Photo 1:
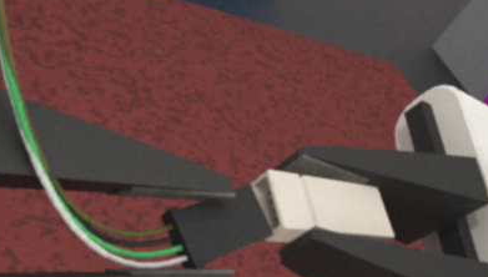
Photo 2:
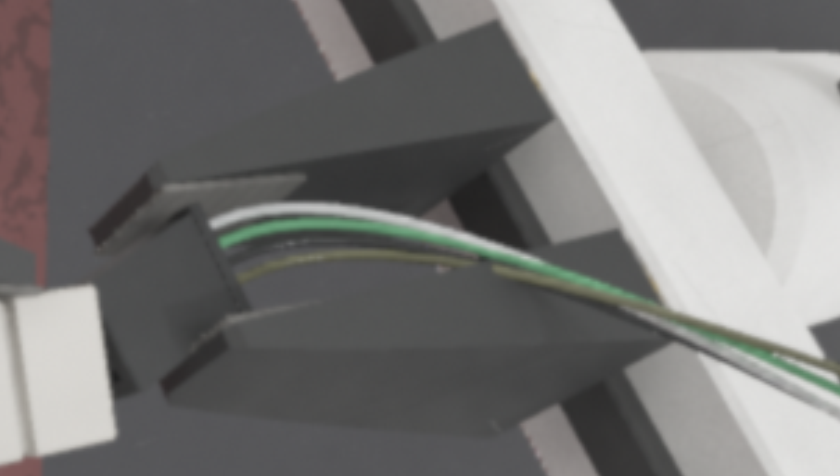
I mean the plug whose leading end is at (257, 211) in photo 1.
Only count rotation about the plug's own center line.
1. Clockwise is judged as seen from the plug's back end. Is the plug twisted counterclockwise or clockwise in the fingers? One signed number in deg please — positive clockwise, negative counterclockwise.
-16
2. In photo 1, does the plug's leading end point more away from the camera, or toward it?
away
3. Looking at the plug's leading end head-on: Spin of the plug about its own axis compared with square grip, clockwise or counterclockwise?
clockwise
